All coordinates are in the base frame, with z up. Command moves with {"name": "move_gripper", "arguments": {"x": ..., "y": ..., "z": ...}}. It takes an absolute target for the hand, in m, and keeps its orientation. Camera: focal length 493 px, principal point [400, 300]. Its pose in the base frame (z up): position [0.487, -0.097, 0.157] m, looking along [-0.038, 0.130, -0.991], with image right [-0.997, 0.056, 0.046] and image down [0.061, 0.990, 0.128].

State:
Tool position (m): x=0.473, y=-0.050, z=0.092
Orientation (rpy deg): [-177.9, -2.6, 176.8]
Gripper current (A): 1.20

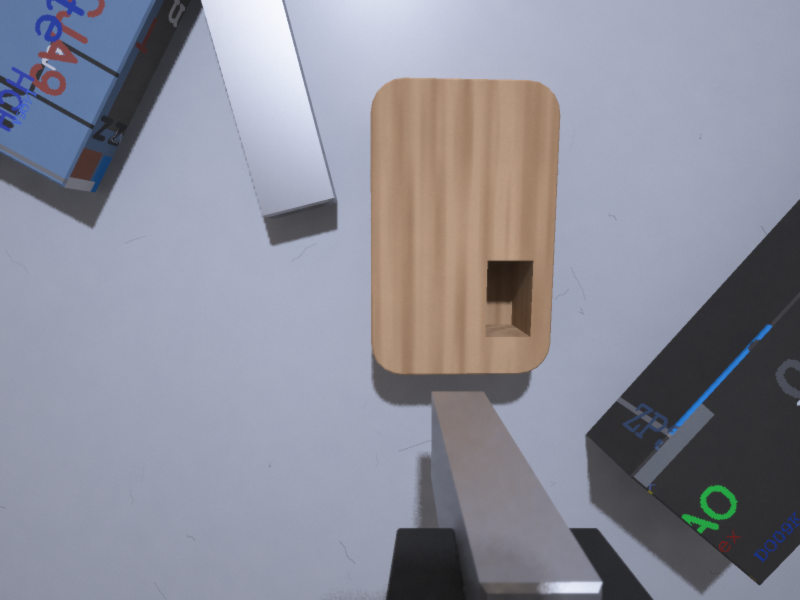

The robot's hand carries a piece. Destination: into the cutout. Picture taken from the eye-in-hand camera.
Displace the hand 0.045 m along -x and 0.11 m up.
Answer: {"name": "move_gripper", "arguments": {"x": 0.428, "y": -0.050, "z": 0.202}}

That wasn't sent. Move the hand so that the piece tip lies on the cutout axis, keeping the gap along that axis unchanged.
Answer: {"name": "move_gripper", "arguments": {"x": 0.453, "y": -0.078, "z": 0.092}}

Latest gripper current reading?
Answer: 1.20 A
